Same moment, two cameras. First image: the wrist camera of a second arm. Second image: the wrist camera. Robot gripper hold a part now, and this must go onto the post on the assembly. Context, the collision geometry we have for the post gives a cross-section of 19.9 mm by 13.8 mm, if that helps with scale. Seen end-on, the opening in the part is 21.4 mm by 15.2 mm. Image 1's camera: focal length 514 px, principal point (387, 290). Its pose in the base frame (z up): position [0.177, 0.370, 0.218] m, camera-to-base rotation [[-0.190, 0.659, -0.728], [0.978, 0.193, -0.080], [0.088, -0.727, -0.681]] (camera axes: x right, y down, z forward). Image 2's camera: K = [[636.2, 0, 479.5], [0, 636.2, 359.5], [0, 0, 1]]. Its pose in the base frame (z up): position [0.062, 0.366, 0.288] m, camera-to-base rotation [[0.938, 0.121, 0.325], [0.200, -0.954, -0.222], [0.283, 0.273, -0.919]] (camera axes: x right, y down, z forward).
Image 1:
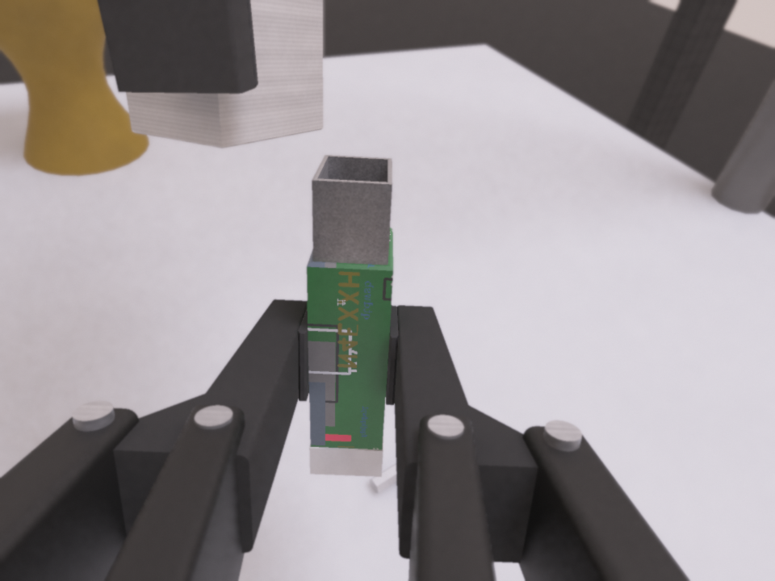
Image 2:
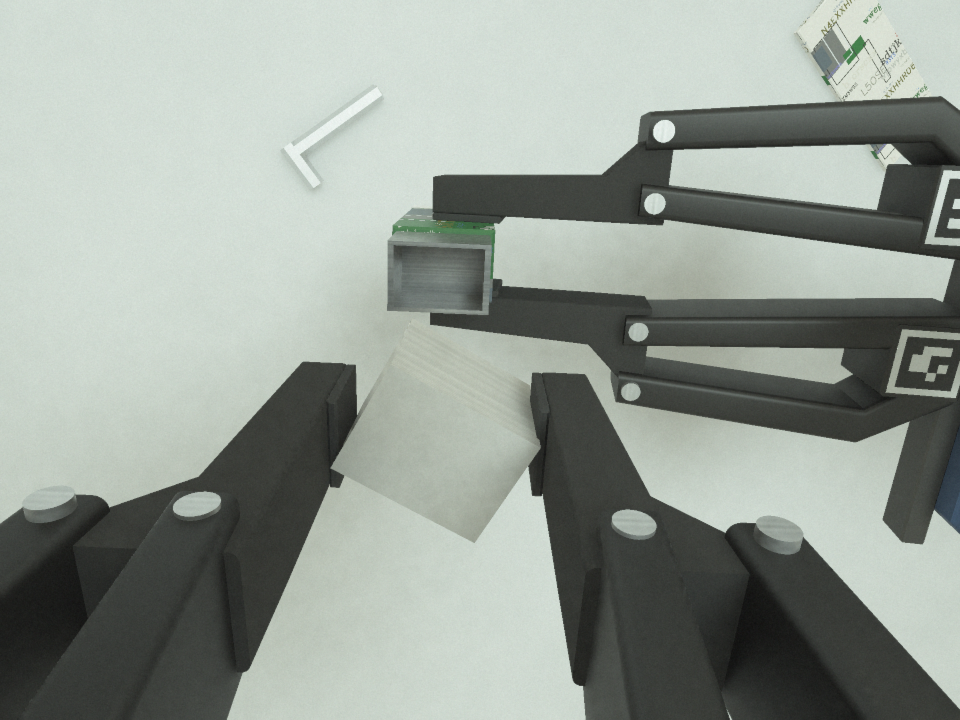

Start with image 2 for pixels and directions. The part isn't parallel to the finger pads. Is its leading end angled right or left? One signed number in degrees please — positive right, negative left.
1

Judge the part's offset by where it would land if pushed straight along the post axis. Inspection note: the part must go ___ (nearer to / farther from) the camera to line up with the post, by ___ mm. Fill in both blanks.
Nearer to, 20.8 mm

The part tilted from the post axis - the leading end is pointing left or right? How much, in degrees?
1° right

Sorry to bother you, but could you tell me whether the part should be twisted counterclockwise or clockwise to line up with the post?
Counterclockwise

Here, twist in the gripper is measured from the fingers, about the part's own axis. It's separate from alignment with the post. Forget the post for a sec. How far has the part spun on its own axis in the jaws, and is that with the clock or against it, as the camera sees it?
28 degrees with the clock
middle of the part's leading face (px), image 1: (234, 131)
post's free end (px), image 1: (355, 168)
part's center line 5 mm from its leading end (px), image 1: (232, 101)
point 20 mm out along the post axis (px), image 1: (358, 50)
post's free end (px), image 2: (438, 278)
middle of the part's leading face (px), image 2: (446, 393)
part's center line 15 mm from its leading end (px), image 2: (440, 424)
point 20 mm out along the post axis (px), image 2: (431, 301)
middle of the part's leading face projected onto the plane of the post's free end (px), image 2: (447, 382)
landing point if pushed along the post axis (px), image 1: (237, 165)
